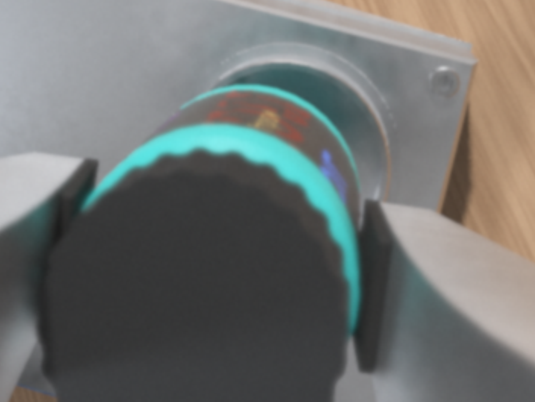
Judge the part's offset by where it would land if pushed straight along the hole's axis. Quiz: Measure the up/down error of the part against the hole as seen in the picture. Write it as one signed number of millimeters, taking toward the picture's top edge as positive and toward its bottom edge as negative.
+1.5 mm
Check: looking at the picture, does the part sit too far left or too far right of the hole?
Too far left
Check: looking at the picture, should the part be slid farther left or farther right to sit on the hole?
Farther right
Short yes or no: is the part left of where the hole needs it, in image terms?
Yes
